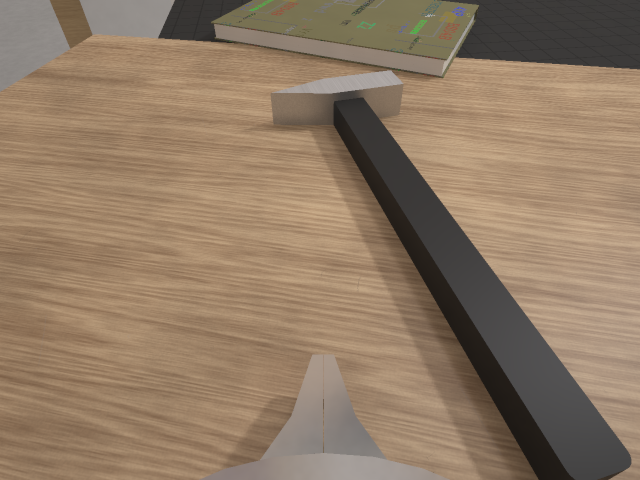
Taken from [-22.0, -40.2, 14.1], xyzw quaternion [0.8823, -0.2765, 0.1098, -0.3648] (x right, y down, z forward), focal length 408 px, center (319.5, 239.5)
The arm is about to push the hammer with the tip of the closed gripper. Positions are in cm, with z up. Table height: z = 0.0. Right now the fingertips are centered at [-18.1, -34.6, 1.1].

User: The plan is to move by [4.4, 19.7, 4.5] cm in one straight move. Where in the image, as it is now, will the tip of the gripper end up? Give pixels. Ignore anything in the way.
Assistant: [192, 34]

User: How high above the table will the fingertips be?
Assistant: 5.7 cm

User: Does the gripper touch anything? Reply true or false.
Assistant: false

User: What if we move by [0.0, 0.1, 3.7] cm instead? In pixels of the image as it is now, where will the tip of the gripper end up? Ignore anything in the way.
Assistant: [320, 298]
